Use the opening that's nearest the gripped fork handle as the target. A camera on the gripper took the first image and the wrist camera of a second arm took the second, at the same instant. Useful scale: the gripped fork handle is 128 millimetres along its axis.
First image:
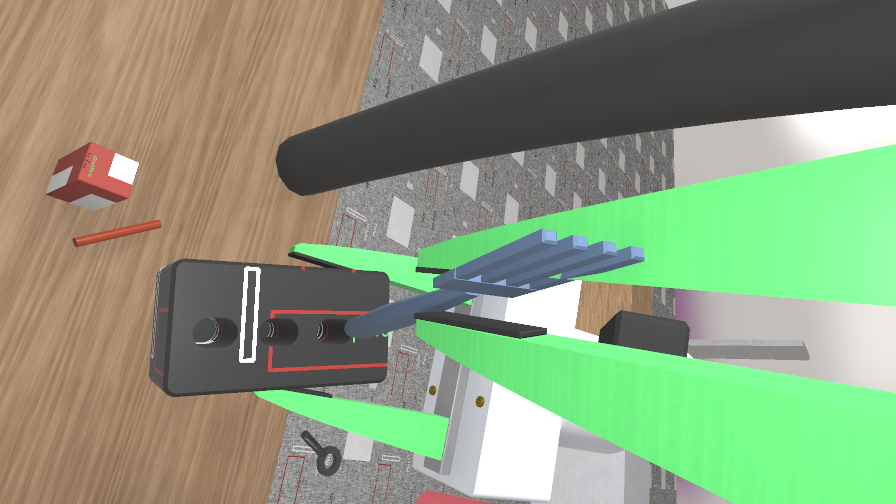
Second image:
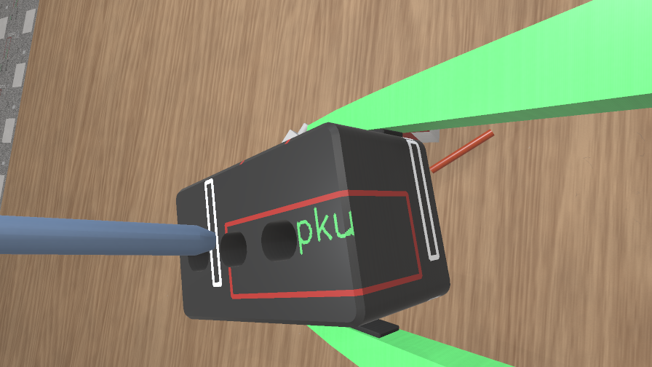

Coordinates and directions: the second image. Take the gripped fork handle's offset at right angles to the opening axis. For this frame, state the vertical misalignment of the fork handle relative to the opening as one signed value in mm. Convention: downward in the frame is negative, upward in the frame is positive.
+1.3 mm

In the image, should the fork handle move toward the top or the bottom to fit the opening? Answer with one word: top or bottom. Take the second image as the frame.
bottom

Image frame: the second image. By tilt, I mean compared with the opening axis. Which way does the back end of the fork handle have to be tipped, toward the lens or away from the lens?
Toward the lens

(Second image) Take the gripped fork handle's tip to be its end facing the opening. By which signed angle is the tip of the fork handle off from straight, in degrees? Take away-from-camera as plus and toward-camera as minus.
-11°

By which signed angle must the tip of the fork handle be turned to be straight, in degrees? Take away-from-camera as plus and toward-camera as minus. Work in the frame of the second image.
+11°

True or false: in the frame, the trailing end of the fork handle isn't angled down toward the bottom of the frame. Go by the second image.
True

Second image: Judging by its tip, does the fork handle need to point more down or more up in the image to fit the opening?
up

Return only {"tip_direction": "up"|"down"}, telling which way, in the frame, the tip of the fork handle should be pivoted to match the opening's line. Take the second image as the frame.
{"tip_direction": "up"}
